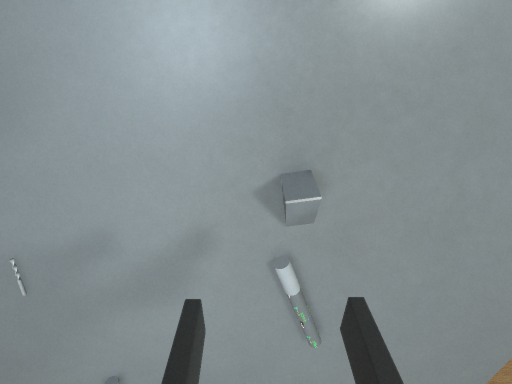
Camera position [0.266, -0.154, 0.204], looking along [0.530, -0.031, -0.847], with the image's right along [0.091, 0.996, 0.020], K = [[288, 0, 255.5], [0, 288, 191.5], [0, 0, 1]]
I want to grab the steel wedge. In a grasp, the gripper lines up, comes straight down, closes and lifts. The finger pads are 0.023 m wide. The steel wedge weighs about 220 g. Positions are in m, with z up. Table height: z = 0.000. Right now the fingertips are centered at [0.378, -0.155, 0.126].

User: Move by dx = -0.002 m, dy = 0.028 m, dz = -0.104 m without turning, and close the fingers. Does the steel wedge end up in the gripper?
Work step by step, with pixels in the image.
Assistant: Open fingertips: [259, 183] and [342, 183]
Their height above the table: 0.022 m
Way in: clear.
The fingers overlap it by 0.018 m from their tips.
Width at the pads: 0.025 m
Once gripped, the pads press on it about 5° from head-on.
Weight: about 220 g
Center of mass: [299, 200], 0.016 m horizontally from the middle of where it's gripped
The pads can hold that.
Answer: Yes

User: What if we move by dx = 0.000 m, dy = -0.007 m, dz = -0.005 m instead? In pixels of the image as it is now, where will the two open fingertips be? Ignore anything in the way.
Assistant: [190, 306] and [326, 305]

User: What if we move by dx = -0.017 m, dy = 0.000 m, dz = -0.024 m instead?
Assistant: [203, 249] and [332, 248]

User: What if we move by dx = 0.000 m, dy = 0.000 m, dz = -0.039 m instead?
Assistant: [213, 252] and [324, 251]

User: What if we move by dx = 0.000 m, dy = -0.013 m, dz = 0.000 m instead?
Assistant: [173, 318] and [313, 316]
